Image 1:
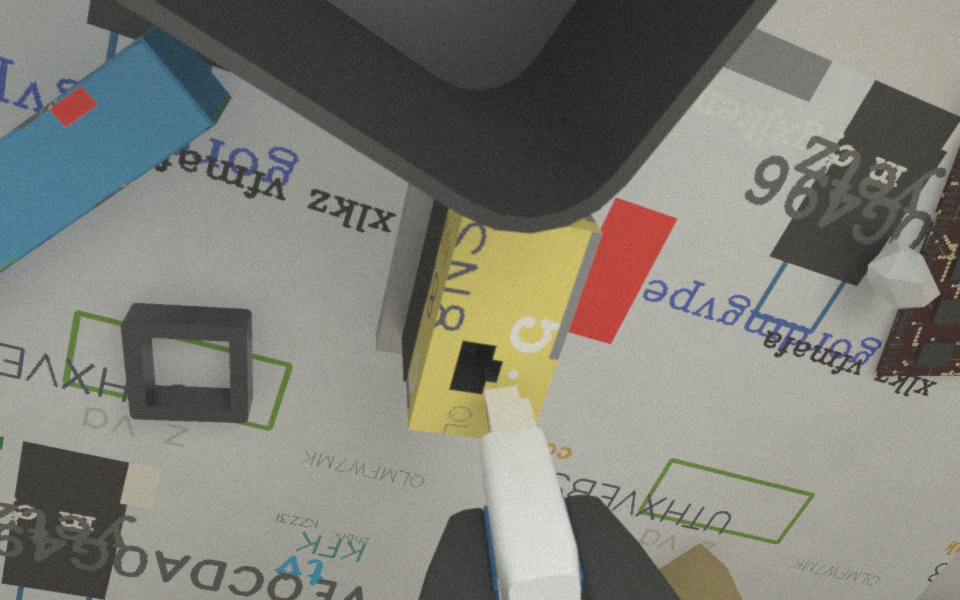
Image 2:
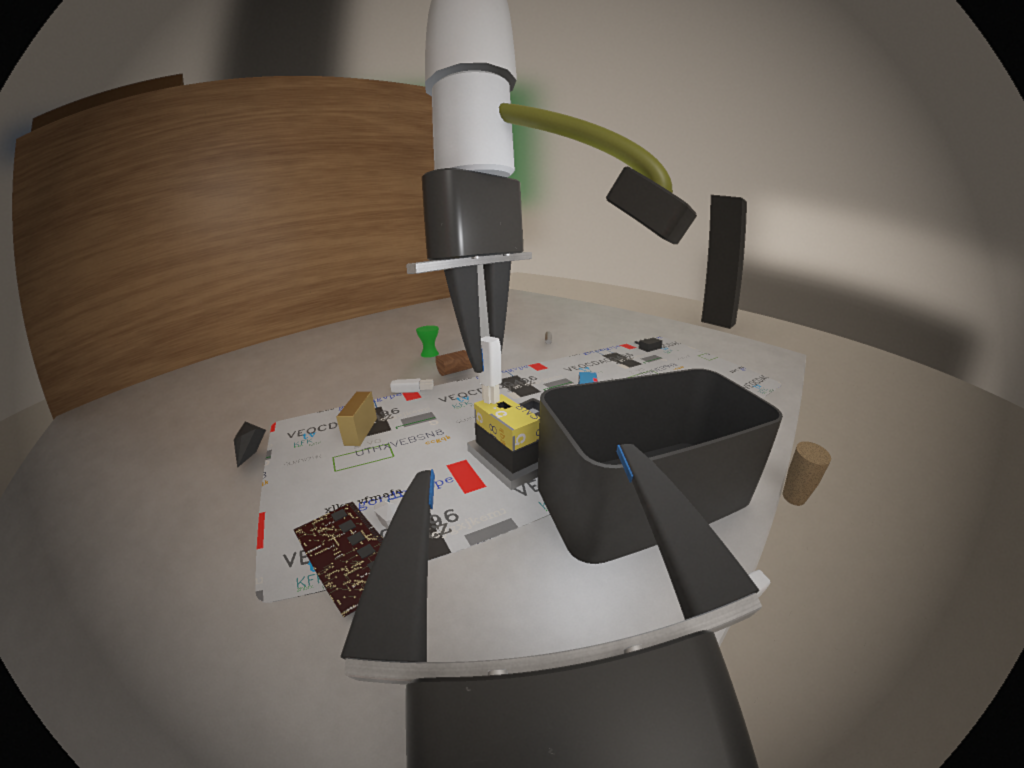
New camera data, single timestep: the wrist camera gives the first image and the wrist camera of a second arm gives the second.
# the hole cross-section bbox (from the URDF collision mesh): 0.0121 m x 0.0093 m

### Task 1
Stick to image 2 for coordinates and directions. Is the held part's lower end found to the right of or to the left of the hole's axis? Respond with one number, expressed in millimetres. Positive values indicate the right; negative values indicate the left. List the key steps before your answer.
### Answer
Tip at x=490, y=400, hole at x=504, y=405
Gap along the axis ≈ 3.6 mm
Pushed straight in, it lands at x=491, y=404
Its miss has a component of 13.0 px to the left
Scale that way ≈ 1.3 px/mm
Offset = 13.0 / 1.3 = 10.0 mm
Final answer: -10.0
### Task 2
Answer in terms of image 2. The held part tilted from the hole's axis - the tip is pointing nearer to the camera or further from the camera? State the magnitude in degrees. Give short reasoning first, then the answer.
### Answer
Tip at x=490, y=400
30 mm back along its center line: x=489, y=364
If it were straight, that would be at x=489, y=364
The difference has a component of 0.1 px nearer to the camera
At about 0.5 px/mm, that's 0.1 / 0.5 = 0.2 mm
Its rear end leans asin(0.2 / 30) = 0° that way
Final answer: 0°
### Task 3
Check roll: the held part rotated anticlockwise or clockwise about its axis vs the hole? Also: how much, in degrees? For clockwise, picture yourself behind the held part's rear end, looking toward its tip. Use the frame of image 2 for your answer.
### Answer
19° anticlockwise
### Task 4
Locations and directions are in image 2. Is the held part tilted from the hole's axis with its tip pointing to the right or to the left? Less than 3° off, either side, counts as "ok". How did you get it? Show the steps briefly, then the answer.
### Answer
Tip at x=490, y=400
30 mm back along its center line: x=489, y=364
If it were straight, that would be at x=489, y=364
The difference has a component of 0.1 px to the right
At about 1.36 px/mm, that's 0.1 / 1.36 = 0.1 mm
Its rear end leans asin(0.1 / 30) = 0° that way
Final answer: ok
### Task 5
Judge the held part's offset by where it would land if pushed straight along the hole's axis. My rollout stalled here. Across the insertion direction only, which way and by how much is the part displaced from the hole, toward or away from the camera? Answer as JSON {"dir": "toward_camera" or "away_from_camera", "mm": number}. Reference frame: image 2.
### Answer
{"dir": "away_from_camera", "mm": 1.5}
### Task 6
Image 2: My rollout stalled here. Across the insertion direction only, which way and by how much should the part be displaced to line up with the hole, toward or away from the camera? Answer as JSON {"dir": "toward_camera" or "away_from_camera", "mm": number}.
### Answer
{"dir": "toward_camera", "mm": 1.5}
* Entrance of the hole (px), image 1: x=472, y=368
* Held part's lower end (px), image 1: x=502, y=410
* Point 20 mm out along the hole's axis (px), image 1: x=483, y=430
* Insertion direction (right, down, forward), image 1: [-0.11, -0.50, 0.86]
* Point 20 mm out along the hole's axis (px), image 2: x=503, y=381
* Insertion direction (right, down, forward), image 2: [0.02, 0.92, 0.39]
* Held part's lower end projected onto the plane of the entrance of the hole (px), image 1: x=500, y=399
